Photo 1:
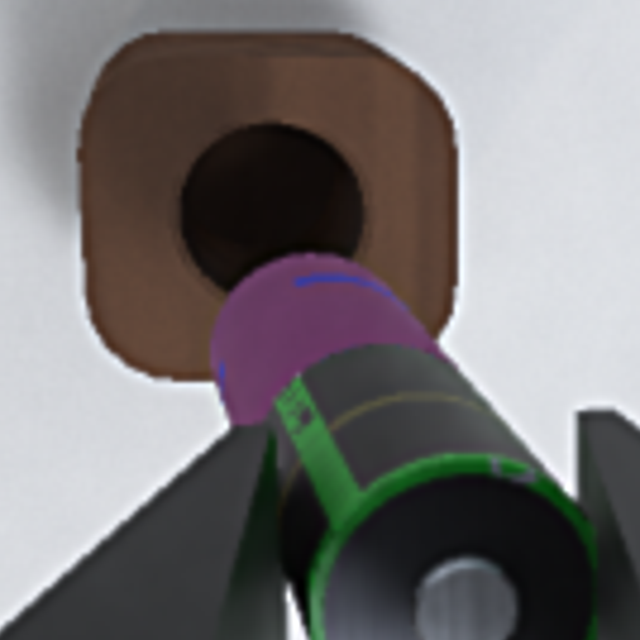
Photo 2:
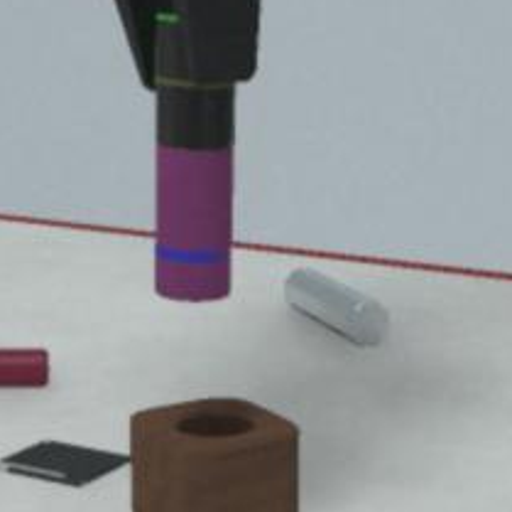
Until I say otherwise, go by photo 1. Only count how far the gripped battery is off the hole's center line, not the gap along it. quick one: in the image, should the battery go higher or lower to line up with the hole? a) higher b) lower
a
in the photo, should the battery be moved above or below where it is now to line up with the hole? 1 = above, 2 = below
1
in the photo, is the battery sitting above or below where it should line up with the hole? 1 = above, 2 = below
2
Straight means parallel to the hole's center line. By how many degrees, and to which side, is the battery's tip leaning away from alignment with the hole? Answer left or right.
4 degrees, left
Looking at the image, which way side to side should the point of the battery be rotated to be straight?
Right
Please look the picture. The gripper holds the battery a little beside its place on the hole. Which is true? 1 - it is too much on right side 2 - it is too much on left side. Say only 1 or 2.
1
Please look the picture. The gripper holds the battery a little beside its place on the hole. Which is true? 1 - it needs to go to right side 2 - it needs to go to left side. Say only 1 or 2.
2
